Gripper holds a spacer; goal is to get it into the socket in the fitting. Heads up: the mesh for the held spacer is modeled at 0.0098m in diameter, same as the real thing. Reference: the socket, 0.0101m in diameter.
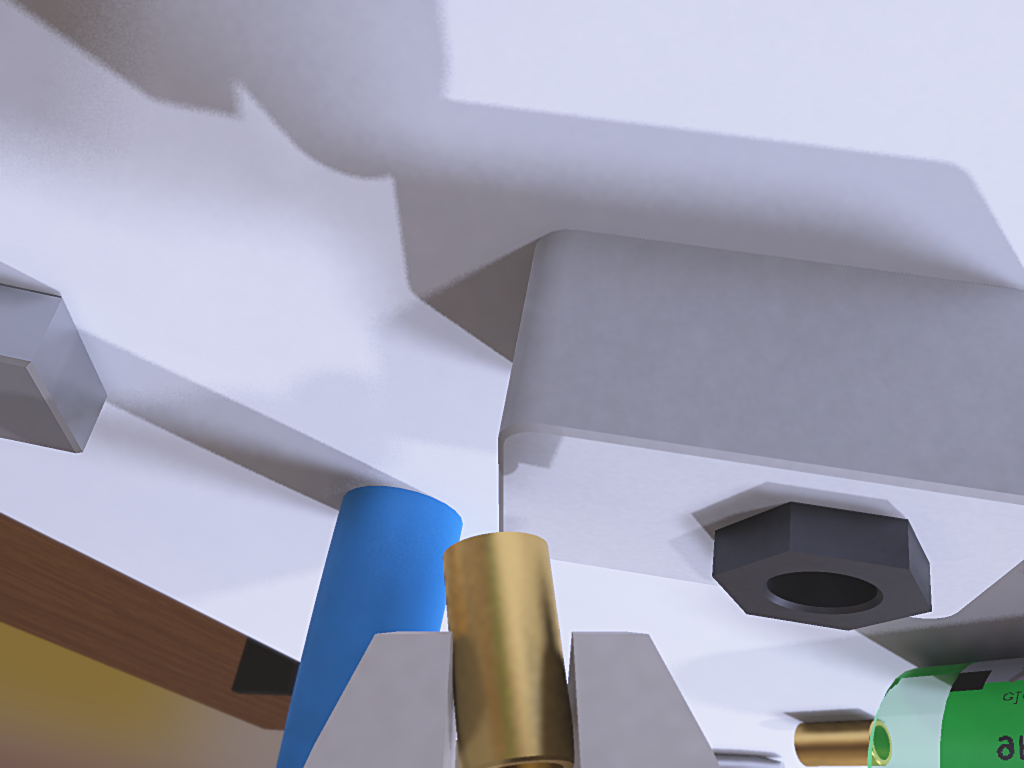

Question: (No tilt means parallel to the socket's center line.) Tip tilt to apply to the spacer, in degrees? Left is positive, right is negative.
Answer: -16°
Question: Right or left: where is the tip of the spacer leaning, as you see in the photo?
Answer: left
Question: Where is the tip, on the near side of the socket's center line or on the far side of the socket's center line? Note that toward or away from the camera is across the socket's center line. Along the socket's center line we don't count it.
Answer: Near side
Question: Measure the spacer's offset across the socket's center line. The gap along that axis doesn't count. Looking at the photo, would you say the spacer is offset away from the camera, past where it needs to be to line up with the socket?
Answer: No
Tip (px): [495, 552]
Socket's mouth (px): [821, 593]
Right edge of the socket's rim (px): [876, 600]
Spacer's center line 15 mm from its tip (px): [513, 719]
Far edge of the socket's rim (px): [812, 611]
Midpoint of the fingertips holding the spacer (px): [512, 663]
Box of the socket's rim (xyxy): [766, 573, 877, 612]
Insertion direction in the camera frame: [0.16, -0.85, 0.51]
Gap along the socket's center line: 2.6 mm
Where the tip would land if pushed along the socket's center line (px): [500, 526]
